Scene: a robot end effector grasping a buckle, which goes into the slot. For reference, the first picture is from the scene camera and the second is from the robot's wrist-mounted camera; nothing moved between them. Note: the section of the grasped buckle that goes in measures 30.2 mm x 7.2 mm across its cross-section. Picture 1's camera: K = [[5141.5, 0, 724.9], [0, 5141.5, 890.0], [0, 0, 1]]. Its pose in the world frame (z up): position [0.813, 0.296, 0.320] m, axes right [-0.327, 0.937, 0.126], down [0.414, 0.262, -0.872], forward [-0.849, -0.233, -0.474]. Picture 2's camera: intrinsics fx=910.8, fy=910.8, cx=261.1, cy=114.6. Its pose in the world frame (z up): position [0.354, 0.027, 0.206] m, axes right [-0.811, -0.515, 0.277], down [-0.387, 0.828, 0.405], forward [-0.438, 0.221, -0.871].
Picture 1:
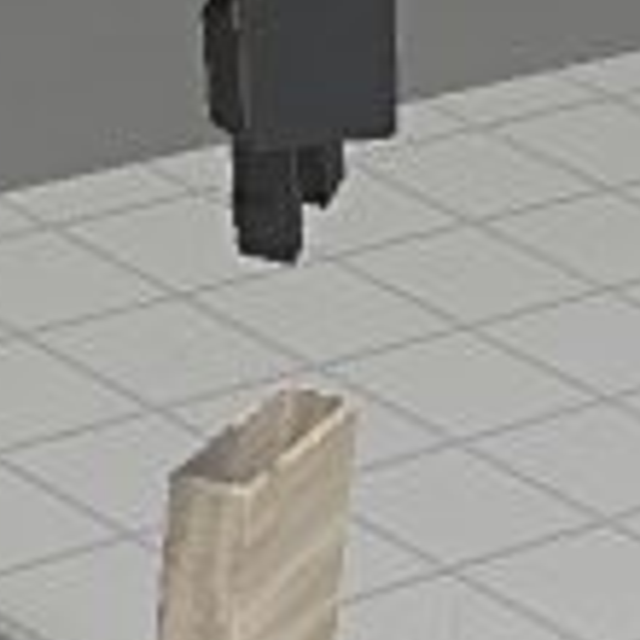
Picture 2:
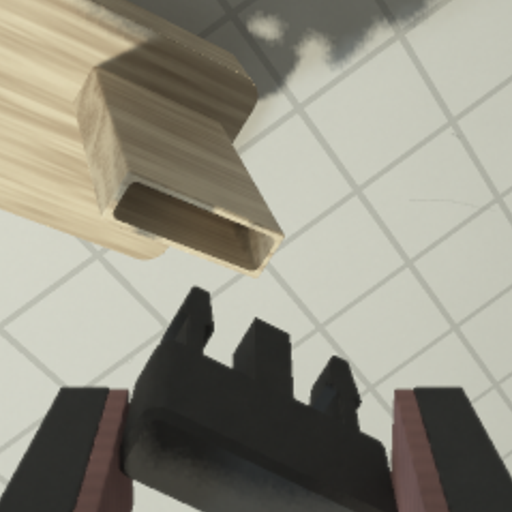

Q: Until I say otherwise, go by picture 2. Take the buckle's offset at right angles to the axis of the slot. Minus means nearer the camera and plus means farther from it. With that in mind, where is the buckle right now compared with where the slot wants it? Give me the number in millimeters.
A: +4 mm

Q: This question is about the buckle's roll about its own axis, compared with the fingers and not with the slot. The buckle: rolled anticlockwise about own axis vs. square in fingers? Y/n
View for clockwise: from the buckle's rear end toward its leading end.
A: no

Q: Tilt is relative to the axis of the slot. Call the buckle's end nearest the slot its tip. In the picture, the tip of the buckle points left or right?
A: right

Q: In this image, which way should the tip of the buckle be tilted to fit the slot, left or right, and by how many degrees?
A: Left, 11.9 degrees

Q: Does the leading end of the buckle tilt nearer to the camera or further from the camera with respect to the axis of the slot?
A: further

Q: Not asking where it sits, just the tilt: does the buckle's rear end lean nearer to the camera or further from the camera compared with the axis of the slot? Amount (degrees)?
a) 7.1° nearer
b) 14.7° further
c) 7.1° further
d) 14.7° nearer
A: d

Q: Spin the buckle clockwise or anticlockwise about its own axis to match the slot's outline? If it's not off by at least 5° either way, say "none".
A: none

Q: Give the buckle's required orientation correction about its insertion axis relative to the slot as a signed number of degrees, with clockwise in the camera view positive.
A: 2.1°
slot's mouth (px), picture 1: [266, 435]
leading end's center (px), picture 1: [307, 190]
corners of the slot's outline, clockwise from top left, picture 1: [181, 472], [287, 384], [347, 400], [244, 488]
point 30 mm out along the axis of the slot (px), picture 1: [287, 201]
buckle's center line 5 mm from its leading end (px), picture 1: [305, 156]
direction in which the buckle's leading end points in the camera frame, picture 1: [-0.02, 0.69, 0.72]
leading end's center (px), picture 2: [261, 342]
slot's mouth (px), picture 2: [196, 228]
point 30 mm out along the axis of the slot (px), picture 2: [239, 330]
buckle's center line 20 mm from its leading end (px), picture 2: [261, 418]
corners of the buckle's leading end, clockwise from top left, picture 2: [193, 284], [350, 362], [326, 398], [171, 322]
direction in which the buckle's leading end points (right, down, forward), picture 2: [0.00, -0.26, 0.97]
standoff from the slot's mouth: 30 mm
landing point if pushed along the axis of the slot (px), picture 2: [215, 239]
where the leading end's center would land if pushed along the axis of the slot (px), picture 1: [285, 424]

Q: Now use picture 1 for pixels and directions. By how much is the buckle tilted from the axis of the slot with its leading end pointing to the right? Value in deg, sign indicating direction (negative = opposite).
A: 6.7

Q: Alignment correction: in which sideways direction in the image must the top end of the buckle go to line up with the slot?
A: Right

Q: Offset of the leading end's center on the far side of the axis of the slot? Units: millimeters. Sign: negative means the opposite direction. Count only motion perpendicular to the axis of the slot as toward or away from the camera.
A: 4
